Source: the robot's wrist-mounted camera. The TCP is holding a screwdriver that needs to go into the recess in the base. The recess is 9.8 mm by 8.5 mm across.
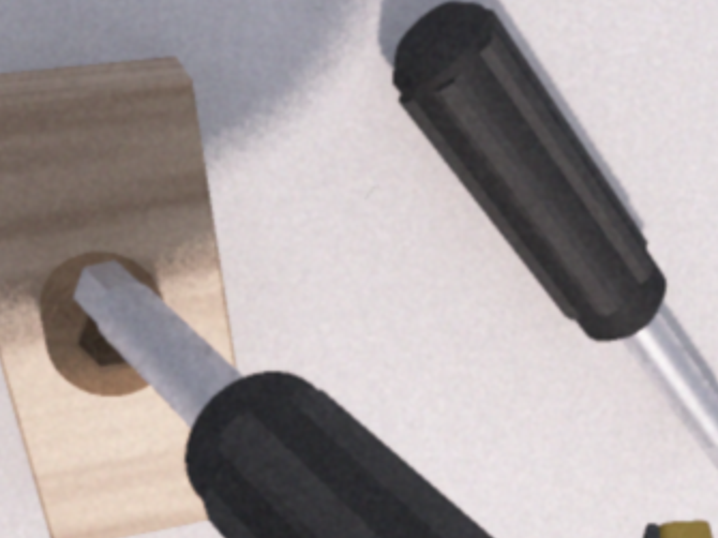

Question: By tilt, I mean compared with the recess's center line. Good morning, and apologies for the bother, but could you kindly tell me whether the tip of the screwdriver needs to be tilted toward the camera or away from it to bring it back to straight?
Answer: Away
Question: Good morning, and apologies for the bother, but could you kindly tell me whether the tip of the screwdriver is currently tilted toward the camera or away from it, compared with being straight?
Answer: Toward
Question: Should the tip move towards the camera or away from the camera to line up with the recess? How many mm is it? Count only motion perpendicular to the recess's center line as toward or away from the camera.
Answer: 10 mm away
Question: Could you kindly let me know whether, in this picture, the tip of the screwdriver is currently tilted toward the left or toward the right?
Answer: The tip is tilted toward the left.
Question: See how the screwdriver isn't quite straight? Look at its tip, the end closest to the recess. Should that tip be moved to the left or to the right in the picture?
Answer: Right
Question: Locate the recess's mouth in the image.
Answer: [111, 340]
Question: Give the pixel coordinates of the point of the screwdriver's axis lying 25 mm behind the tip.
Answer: [172, 357]
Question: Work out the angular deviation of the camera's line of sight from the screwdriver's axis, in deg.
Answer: 28.1
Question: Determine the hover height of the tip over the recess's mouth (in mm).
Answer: 4
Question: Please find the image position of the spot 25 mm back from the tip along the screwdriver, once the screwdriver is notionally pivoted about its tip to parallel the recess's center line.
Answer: [124, 360]
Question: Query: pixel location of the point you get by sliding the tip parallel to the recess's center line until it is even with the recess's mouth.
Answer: [100, 279]
